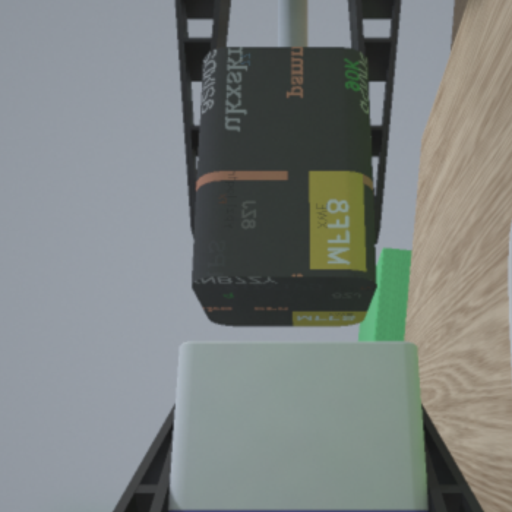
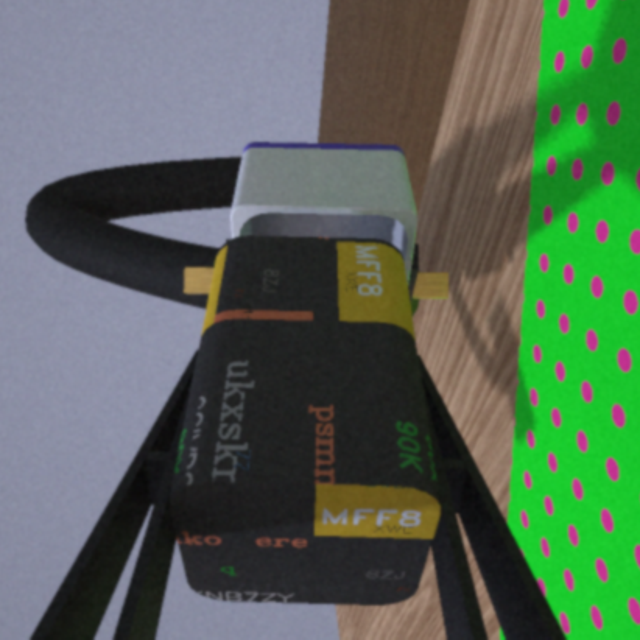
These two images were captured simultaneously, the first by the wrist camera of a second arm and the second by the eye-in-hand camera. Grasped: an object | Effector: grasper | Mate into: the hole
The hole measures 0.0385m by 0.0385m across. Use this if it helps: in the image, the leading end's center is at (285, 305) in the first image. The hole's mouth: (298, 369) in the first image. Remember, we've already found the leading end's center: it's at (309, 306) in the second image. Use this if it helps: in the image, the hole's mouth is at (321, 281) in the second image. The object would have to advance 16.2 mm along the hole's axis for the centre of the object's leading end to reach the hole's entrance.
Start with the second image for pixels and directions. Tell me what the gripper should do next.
Swing the object's back end 3° toward the camera, pivoting on its leading end. Shift the object 2.8 mm right and 6.3 mm away from the camera. Then guide it straight in.
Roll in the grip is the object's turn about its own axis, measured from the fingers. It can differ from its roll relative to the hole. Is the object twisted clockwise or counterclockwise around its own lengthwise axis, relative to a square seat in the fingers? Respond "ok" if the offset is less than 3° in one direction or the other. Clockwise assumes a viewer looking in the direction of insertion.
ok
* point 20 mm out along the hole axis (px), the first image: (298, 278)
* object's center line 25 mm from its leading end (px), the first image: (286, 203)
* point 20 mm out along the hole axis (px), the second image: (321, 340)
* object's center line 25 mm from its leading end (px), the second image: (306, 400)
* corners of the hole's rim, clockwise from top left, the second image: (237, 211), (411, 215), (394, 341), (244, 337)
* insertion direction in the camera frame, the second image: [0.02, -0.61, 0.79]
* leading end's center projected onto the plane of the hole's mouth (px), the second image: (310, 260)
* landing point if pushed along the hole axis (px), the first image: (284, 376)
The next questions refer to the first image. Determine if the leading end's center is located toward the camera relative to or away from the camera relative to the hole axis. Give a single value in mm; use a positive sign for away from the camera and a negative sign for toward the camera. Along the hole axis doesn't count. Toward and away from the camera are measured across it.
6.3
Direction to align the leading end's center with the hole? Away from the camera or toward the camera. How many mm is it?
toward, 6.3 mm
